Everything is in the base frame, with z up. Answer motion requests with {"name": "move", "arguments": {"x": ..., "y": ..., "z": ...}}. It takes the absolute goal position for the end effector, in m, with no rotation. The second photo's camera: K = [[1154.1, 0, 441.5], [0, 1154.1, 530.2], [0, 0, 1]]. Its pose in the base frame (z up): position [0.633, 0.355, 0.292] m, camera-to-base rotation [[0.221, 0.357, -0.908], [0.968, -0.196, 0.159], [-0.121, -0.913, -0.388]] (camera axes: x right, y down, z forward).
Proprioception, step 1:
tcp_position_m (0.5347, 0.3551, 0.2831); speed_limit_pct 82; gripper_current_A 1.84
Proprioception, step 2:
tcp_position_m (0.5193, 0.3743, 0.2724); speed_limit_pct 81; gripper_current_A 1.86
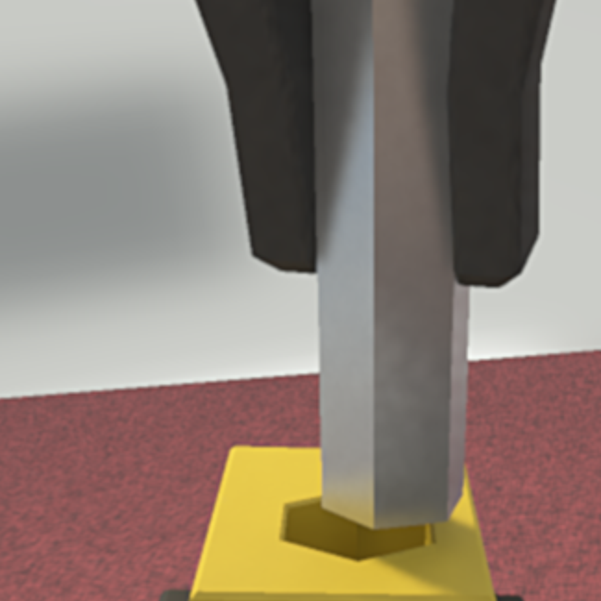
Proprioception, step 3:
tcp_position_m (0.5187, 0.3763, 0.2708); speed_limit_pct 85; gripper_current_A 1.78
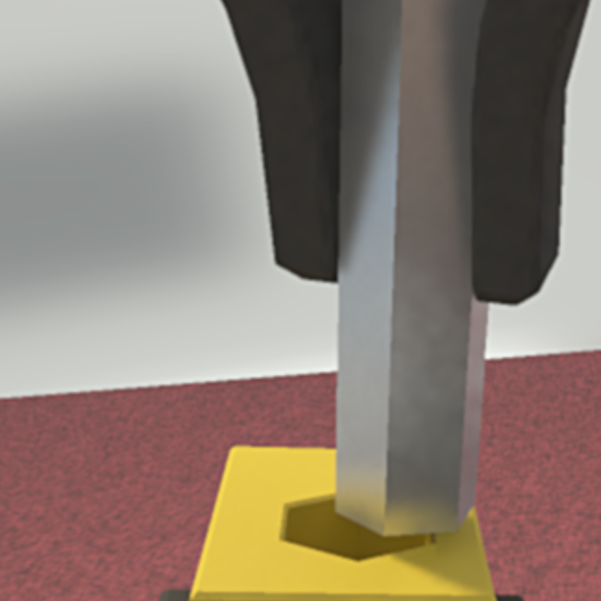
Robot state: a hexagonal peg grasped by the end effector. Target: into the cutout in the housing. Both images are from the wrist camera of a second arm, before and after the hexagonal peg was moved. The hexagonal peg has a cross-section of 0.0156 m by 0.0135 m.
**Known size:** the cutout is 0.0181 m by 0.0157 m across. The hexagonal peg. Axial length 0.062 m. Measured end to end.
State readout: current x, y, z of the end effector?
(0.5187, 0.3763, 0.2708)
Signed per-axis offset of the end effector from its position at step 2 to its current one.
(-0.0006, 0.0020, -0.0016)
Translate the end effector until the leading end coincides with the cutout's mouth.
{"name": "move", "arguments": {"x": 0.5178, "y": 0.3709, "z": 0.2698}}
